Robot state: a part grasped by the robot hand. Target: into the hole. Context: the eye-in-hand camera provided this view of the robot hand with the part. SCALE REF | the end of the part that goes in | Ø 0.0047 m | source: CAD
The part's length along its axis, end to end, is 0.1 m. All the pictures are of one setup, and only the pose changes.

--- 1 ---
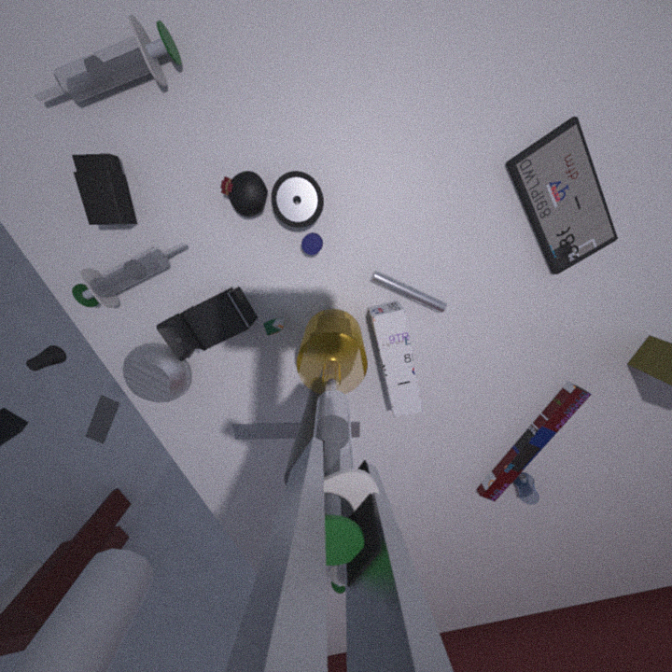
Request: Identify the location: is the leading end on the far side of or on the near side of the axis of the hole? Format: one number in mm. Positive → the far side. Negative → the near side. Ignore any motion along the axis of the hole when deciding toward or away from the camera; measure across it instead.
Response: -4.0
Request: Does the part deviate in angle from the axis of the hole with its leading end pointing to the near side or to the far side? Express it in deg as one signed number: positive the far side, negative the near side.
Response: 0.0
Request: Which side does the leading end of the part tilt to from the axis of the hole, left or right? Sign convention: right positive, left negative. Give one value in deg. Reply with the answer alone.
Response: 0.0
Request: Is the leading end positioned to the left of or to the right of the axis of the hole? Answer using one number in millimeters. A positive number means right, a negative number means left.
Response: 1.4
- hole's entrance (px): (331, 382)
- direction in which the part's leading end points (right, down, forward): [0.01, -0.35, 0.94]

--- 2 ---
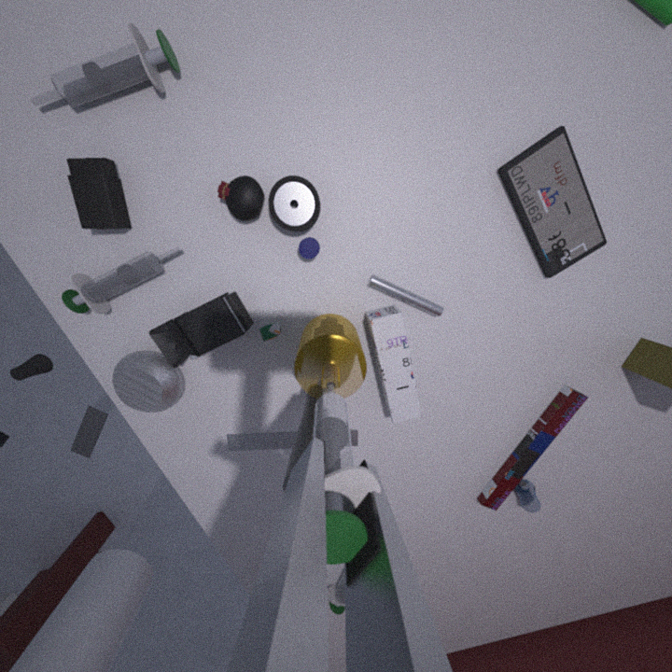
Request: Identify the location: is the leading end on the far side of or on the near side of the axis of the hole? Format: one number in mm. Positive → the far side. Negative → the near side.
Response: 0.0
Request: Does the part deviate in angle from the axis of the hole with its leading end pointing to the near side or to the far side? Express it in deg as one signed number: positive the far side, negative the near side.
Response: 0.0
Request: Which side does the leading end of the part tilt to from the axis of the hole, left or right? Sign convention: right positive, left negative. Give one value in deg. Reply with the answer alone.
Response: 0.0
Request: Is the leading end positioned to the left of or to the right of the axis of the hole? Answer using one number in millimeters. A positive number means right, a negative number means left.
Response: 0.0
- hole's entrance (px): (330, 385)
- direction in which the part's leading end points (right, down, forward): [-0.02, -0.31, 0.95]

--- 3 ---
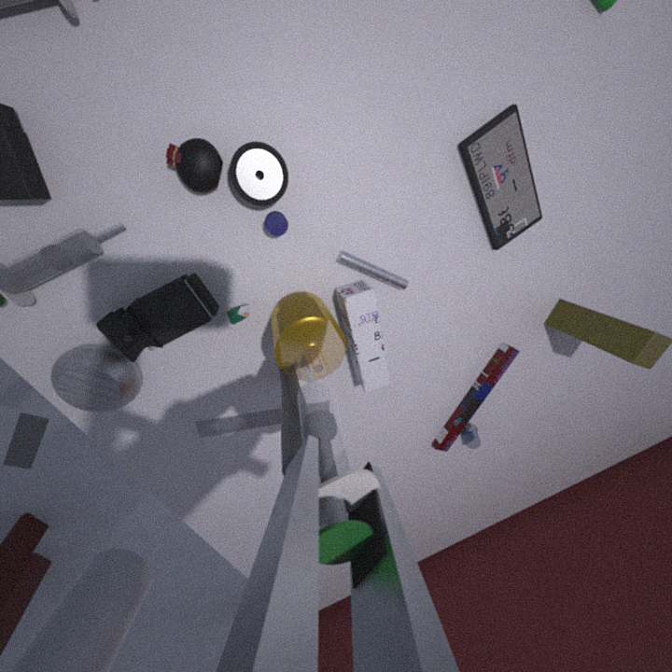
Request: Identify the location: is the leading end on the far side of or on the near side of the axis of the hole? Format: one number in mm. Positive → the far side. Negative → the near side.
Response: -6.0
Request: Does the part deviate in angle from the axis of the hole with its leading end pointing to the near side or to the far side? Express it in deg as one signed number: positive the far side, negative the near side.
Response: -0.8
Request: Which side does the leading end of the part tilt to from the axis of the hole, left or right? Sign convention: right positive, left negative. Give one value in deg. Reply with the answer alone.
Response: 3.6
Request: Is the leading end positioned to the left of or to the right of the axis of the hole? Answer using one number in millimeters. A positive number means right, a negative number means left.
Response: -5.8
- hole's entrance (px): (318, 368)
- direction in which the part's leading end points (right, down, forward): [-0.18, -0.45, 0.87]

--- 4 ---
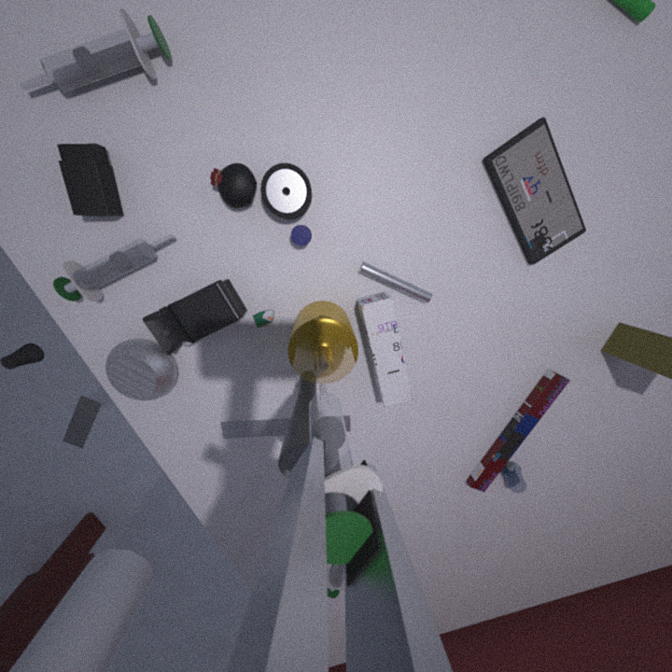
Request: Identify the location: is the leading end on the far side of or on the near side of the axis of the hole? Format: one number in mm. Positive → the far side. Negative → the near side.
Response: 8.2
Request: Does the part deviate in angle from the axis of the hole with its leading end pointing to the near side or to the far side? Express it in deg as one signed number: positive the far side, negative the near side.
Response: -0.5
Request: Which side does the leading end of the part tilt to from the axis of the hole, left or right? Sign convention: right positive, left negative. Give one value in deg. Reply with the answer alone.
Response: -2.5
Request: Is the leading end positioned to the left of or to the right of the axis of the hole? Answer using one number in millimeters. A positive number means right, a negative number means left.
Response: -1.2
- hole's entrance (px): (323, 366)
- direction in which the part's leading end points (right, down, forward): [-0.09, -0.32, 0.94]

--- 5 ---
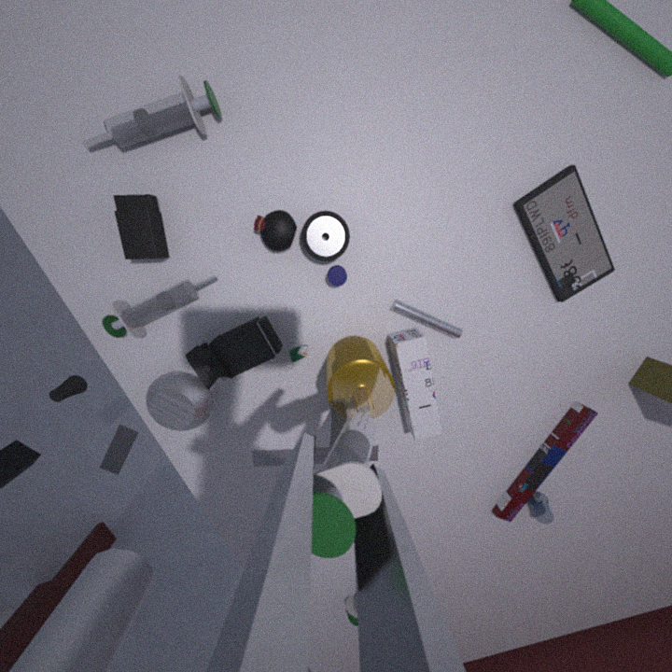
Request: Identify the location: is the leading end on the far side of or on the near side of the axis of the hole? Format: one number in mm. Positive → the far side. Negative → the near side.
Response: -4.4
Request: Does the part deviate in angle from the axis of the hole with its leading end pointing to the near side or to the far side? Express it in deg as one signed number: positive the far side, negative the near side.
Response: 14.6
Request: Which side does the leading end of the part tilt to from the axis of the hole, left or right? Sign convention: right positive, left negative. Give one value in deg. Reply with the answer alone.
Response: 12.7
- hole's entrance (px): (365, 409)
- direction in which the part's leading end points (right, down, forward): [0.24, -0.10, 0.97]

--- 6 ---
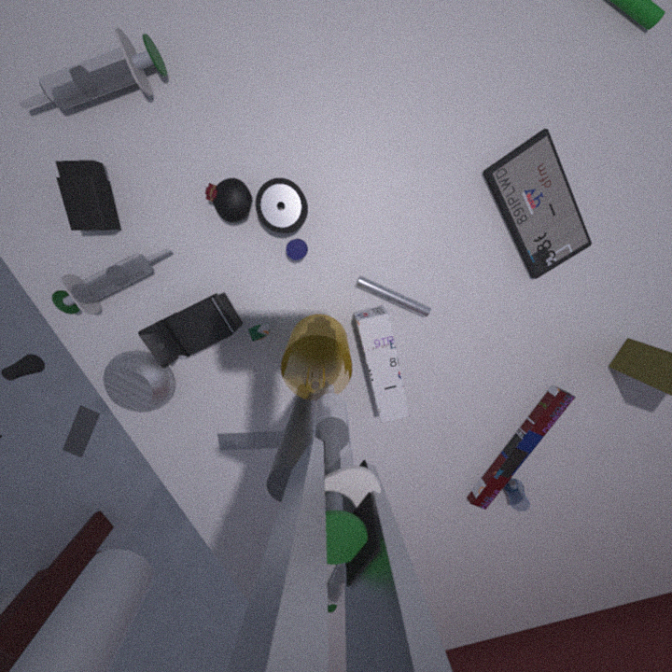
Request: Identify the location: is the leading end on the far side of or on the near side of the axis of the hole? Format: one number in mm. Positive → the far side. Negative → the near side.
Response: -1.5
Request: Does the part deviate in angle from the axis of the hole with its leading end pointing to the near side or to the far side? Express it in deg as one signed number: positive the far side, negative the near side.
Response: 0.0
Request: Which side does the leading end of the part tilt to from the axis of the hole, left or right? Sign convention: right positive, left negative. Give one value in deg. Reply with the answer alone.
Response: 0.0
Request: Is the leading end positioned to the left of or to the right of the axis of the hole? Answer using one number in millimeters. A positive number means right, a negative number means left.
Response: 10.0
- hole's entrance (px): (315, 385)
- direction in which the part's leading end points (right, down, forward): [-0.02, -0.31, 0.95]

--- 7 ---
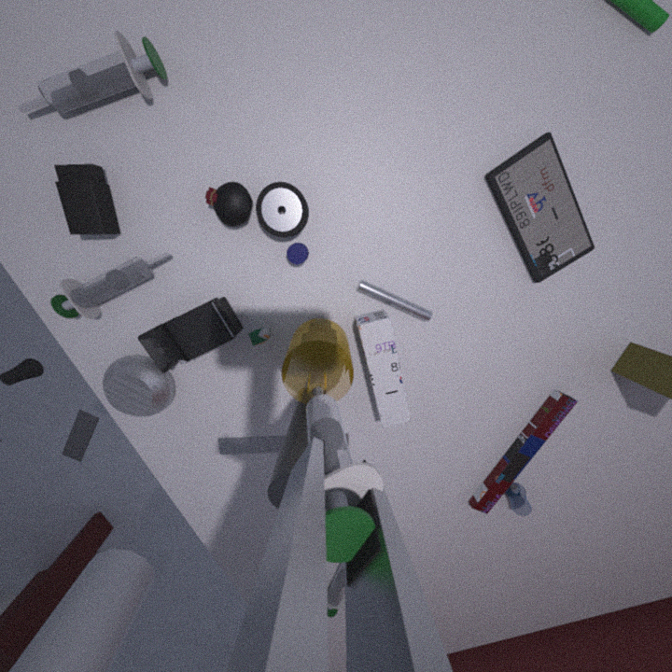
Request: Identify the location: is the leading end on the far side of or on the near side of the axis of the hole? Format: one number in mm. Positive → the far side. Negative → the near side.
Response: -2.8
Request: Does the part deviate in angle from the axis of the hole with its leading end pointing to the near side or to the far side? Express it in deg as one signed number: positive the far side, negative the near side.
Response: 1.8
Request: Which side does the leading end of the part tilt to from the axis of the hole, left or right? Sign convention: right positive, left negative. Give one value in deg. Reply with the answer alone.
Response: -5.8
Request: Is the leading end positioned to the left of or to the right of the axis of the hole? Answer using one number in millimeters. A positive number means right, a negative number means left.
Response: 1.6
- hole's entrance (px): (316, 391)
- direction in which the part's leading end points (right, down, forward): [-0.12, -0.29, 0.95]

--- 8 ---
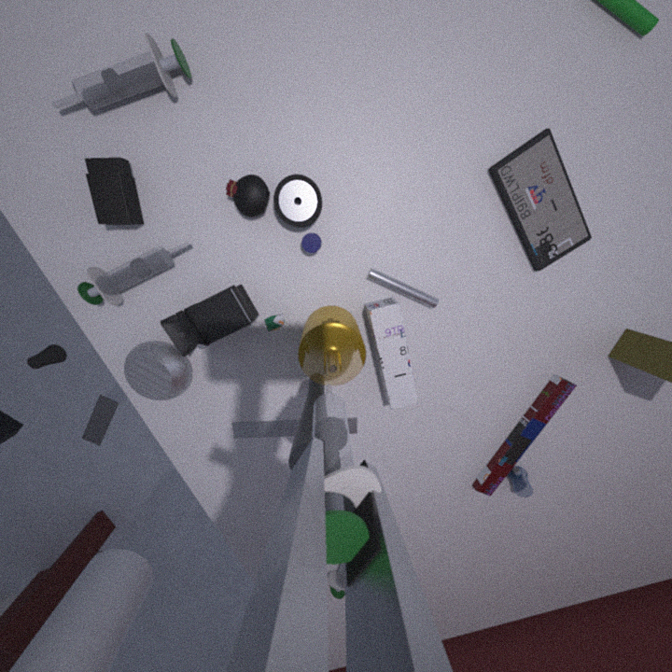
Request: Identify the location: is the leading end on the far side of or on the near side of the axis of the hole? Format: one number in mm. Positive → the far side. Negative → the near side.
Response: 4.2
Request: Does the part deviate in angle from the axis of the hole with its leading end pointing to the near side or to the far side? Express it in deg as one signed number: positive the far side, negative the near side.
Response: -0.4
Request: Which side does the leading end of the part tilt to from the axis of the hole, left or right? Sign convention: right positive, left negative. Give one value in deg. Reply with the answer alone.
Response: -0.8
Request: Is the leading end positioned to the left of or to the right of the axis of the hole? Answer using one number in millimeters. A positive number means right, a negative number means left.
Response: -3.0
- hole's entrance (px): (332, 369)
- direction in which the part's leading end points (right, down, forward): [-0.04, -0.31, 0.95]
